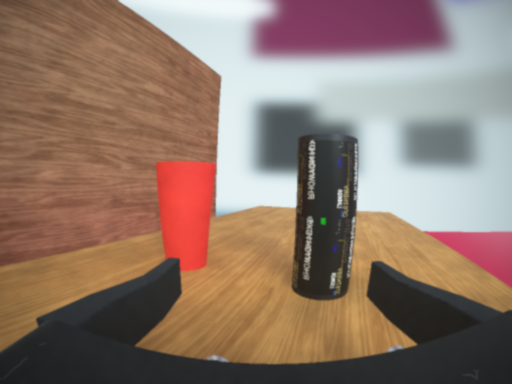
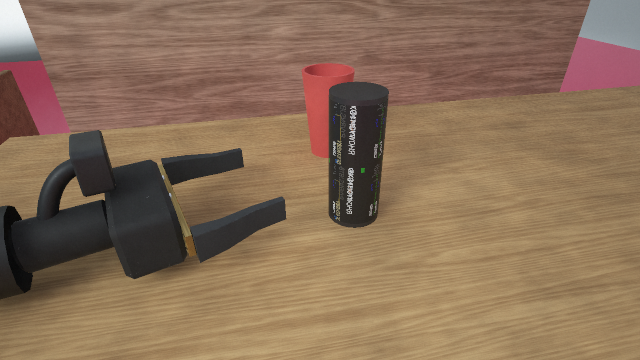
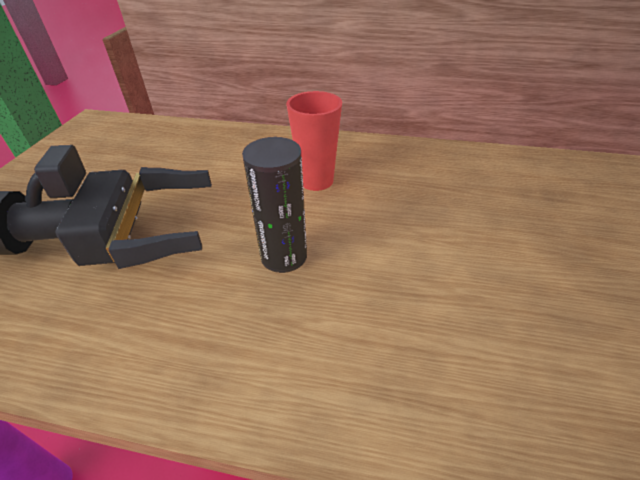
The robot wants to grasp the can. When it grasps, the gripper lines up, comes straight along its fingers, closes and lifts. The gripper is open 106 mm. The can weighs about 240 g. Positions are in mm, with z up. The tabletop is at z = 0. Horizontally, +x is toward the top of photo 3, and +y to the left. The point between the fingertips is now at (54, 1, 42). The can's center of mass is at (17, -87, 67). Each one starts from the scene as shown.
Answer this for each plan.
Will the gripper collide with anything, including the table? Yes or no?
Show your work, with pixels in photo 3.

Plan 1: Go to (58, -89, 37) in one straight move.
Path of the gripper's tip: (205, 206) to (285, 207)
Height above the table: 42 mm to 37 mm
After 60 mm, a finger hits the can at (257, 231).
Answer: Yes

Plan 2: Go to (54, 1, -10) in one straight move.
Path of the gripper's tip: (205, 206) to (214, 240)
Height above the table: 42 mm to -10 mm
After 16 mm, the body of the gripper hits the table at (142, 217).
Answer: Yes

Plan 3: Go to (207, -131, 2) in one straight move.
Path of the gripper's tip: (205, 206) to (322, 162)
Height above the table: 42 mm to 2 mm
After 79 mm, the body of the gripper hits the table at (193, 188).
Answer: Yes
